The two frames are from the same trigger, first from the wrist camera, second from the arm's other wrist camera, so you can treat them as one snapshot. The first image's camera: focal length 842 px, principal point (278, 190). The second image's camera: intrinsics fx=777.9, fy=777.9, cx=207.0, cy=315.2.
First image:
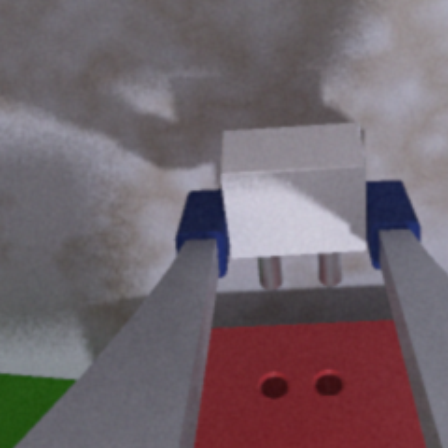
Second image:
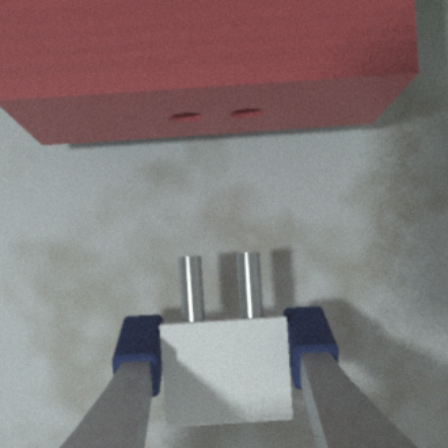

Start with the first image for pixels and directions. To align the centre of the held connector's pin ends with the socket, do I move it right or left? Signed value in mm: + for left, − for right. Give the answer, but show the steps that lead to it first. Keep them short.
Leading end at (300, 279), socket at (301, 384)
Gap along the axis ≈ 27.2 mm
Pushed straight in, it lands at (306, 364)
Its miss has a component of 6.5 px right
Scale that way ≈ 4.53 px/mm
Offset = 6.5 / 4.53 = 1.4 mm
Final answer: 1.4

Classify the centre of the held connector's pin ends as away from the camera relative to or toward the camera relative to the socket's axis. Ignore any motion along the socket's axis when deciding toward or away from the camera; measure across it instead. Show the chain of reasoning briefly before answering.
The first image: leading end at (300, 279), socket at (301, 384)
The second image: leading end at (218, 255), socket at (216, 115)
Let g be the gap along the axis, d the offset away from the first image's camera, and s the offset to the right in the first image
s ≈ 1.4 mm
In the first image it looks 20.6 mm out along the axis: 0.6 g + 0.8 d - 0.01 s = 20.6
In the second image it looks 27.7 mm out along the axis: 0.97 g + 0.23 d = 27.7
Solving: g = 27.3 mm, d = 5.3 mm
Final answer: away

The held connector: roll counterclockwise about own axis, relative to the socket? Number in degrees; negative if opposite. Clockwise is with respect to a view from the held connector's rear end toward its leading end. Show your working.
Across its leading end, its midline runs from (260, 282) to (341, 277)
Matched to the socket, that would run from (260, 281) to (341, 277)
So it's rolled about 1° counterclockwise
Final answer: 1
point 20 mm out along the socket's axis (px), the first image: (296, 323)
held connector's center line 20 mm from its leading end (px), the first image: (295, 205)
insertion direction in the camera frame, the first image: [0.06, 0.77, 0.64]
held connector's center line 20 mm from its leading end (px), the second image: (224, 352)
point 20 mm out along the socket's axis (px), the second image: (223, 216)
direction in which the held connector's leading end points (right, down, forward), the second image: [-0.06, -1.00, -0.02]
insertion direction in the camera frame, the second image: [-0.06, -1.00, -0.02]
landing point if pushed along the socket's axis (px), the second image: (210, 121)
